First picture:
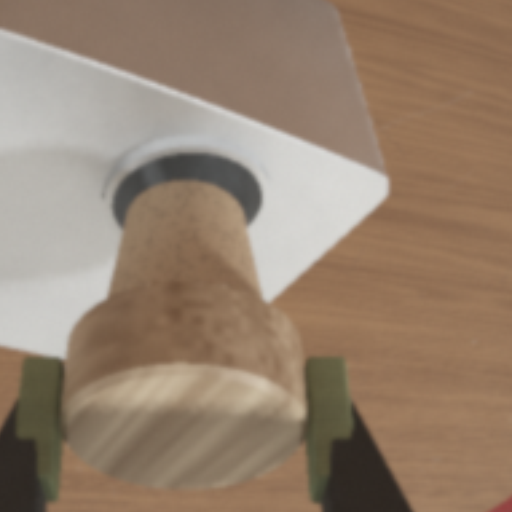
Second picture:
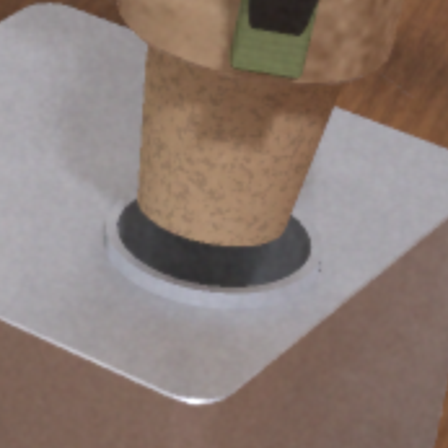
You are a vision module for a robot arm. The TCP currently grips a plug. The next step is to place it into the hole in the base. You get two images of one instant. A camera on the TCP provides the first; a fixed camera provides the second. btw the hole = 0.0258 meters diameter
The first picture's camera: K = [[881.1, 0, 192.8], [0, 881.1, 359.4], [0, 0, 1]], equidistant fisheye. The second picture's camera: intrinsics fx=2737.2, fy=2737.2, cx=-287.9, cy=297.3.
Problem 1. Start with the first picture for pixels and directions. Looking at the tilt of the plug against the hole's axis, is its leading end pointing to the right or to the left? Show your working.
Leading end at (185, 222)
30 mm back along its center line: (184, 372)
If it were straight, that would be at (200, 378)
The difference has a component of 15.0 px to the left
At about 6.73 px/mm, that's 15.0 / 6.73 = 2.2 mm
Its tail end leans asin(2.2 / 30) = 4° that way, so its leading end points to the right
Final answer: Right
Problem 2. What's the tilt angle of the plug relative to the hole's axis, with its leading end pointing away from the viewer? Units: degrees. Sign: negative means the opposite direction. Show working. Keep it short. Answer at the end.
If it were straight, the plug would be seen about 51° from end-on
It's seen about 47° from end-on
Its tail end leans 51 - 47 = 4° toward the viewer, so its leading end points away from the viewer
Final answer: 4
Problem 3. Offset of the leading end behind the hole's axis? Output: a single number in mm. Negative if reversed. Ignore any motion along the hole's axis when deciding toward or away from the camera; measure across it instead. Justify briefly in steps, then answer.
The first picture: leading end at (185, 222), hole at (187, 204)
The second picture: leading end at (211, 210), hole at (213, 235)
Let g be the gap along the axis, d the offset away from the first picture's camera, and s the offset to the right in the first picture
s ≈ -0.7 mm
In the first picture it looks 3.0 mm out along the axis: 0.76 g + 0.64 d = 3.0
In the second picture it looks -0.8 mm across the axis (right is positive): -0.99 d + 0.12 s = -0.8
Solving: g = 3.3 mm, d = 0.7 mm
Final answer: 0.7
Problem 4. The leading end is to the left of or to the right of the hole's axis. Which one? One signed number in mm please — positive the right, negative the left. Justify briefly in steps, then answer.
Leading end at (185, 222), hole at (187, 204)
Gap along the axis ≈ 3.4 mm
Pushed straight in, it lands at (184, 207)
Its miss has a component of 3.9 px to the left
Scale that way ≈ 5.88 px/mm
Offset = 3.9 / 5.88 = 0.7 mm
Final answer: -0.7
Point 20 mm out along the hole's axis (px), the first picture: (197, 301)
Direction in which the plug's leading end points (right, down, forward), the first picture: [0.00, -0.83, 0.56]
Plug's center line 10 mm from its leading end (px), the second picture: (226, 143)
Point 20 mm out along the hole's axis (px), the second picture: (233, 104)
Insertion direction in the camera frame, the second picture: [-0.03, 0.84, 0.55]
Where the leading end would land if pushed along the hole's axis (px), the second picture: (208, 232)
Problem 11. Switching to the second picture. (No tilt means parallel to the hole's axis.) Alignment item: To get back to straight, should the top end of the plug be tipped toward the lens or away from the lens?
The top end should be tipped 5° toward the lens.
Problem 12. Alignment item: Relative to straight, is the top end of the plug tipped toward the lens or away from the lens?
The top end is tipped 5° away from the lens.
